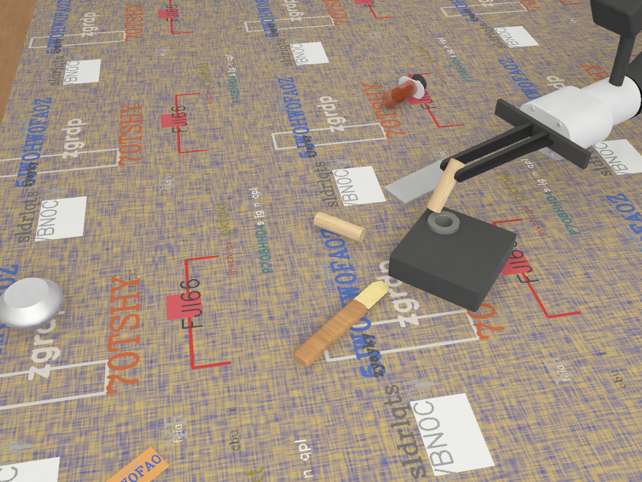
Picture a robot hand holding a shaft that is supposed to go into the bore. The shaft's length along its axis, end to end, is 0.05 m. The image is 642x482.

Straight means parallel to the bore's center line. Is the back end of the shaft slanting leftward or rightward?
It slants rightward.
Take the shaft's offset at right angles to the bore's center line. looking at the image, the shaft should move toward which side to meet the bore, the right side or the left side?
the right side
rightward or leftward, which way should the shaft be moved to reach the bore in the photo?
rightward
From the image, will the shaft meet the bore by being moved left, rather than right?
No
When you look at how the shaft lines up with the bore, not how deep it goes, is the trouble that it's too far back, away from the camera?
Yes
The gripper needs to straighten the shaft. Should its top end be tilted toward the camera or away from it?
toward
